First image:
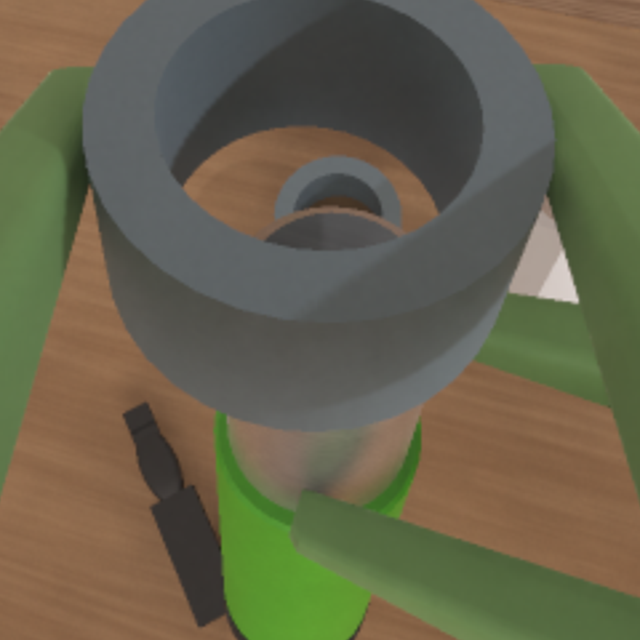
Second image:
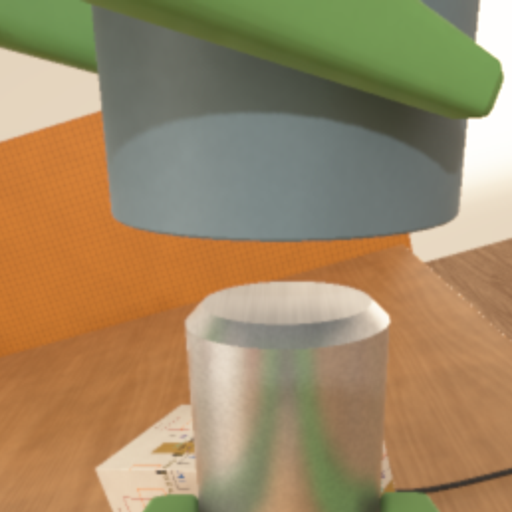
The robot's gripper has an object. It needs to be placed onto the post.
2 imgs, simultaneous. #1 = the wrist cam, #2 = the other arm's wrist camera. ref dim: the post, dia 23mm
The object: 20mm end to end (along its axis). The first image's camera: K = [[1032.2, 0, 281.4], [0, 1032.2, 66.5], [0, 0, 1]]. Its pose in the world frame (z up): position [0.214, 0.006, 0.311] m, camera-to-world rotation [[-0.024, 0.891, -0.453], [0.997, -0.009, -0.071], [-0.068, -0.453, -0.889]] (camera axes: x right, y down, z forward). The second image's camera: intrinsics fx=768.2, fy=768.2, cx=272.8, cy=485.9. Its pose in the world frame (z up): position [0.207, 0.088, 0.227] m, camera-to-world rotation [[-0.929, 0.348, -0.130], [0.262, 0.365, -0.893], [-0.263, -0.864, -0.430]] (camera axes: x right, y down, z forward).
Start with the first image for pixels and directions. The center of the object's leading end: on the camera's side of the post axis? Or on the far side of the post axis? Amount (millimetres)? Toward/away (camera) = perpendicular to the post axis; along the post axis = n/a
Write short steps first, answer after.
The first image: leading end at (306, 236), post at (336, 293)
The second image: leading end at (284, 210), post at (286, 300)
Let g be the gap along the axis, d the offset away from the first image's camera, and s the offset to the right in the first image
s ≈ -3.5 mm
In the first image it looks 4.7 mm out along the axis: 0.47 g + 0.88 d + 0.03 s = 4.7
In the second image it looks 9.7 mm out along the axis: 0.97 g + 0.05 d - 0.24 s = 9.7
Solving: g = 9.1 mm, d = 0.6 mm
Final answer: 0.6 mm to the far side

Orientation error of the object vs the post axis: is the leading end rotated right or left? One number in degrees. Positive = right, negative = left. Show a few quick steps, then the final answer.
Leading end at (306, 236)
10 mm back along its center line: (312, 176)
If it were straight, that would be at (311, 177)
The difference has a component of 0.7 px right
At about 11.46 px/mm, that's 0.7 / 11.46 = 0.1 mm
Its rear end leans asin(0.1 / 10) = 1° that way, so its leading end points left
Final answer: -1
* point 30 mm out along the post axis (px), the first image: (361, 111)
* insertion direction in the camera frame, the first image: [-0.03, 0.64, 0.76]
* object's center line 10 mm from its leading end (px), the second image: (285, 110)
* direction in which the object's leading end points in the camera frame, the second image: [0.01, 0.88, 0.47]
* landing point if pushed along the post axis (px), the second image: (285, 293)
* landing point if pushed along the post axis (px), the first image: (302, 283)
